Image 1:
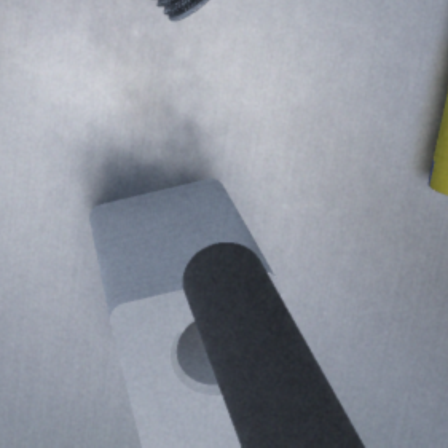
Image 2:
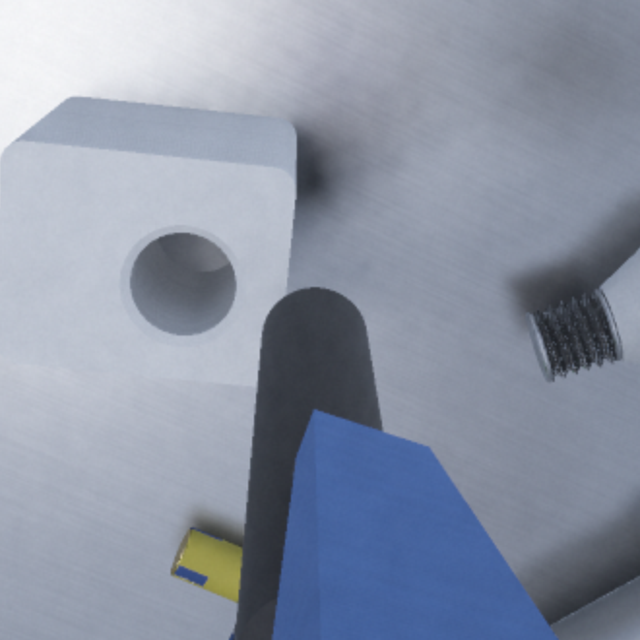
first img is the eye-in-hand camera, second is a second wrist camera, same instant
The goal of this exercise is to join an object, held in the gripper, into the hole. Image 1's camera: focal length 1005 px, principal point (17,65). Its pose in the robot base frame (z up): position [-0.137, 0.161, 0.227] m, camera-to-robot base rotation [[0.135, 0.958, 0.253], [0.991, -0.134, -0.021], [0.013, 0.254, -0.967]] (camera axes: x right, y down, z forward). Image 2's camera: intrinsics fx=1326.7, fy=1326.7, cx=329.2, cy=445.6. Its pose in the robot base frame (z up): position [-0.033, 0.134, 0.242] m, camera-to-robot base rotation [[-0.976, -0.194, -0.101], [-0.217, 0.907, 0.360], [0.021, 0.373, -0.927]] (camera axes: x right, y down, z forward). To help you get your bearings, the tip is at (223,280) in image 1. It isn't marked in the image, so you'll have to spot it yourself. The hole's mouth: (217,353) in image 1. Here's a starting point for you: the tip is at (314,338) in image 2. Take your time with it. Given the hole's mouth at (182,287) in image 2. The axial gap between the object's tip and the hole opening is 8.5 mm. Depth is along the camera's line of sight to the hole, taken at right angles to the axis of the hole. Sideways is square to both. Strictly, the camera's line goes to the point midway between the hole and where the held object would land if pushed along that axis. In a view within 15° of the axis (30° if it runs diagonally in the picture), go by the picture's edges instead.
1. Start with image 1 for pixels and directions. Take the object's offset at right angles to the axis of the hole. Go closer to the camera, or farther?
Farther.
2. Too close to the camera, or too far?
Too close.
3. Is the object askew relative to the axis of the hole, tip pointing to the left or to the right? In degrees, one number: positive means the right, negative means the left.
0
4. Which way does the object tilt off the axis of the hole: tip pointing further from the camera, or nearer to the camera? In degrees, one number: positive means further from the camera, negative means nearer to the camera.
0
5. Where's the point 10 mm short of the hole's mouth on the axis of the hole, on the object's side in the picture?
(228,381)
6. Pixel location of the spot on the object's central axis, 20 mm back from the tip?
(249,335)
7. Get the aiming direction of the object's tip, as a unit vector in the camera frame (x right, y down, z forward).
[-0.01, -0.25, 0.97]
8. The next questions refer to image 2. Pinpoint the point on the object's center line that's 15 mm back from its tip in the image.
(315,372)
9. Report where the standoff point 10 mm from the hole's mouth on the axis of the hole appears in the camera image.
(176,305)
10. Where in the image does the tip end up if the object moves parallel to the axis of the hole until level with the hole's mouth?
(314,321)
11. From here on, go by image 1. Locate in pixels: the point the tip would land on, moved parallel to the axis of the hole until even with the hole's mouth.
(214,259)
